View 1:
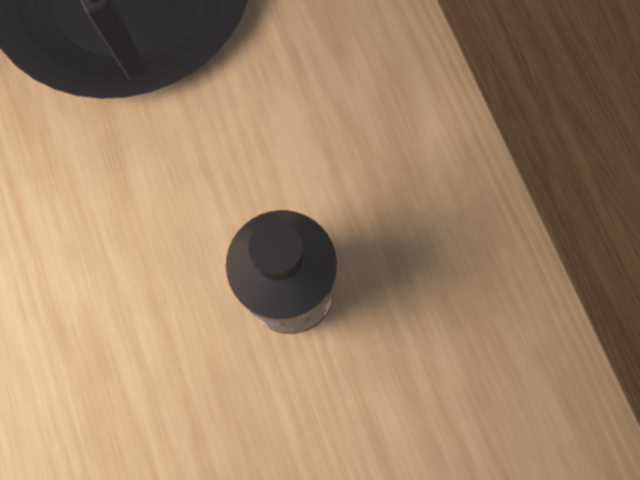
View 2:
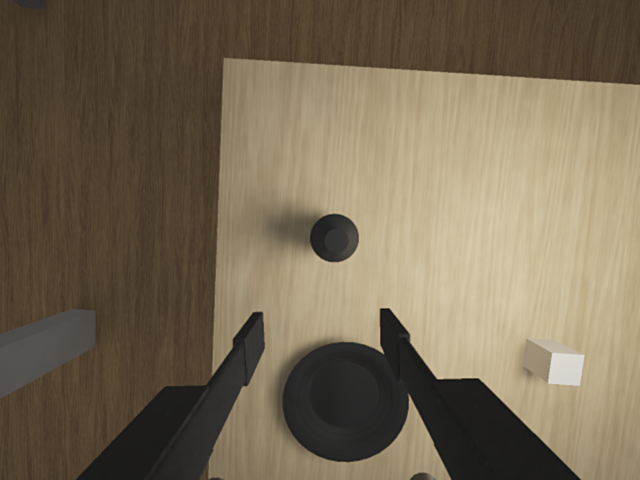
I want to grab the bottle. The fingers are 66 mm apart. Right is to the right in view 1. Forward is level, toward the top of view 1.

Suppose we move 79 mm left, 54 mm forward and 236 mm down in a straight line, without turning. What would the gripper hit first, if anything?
Nothing
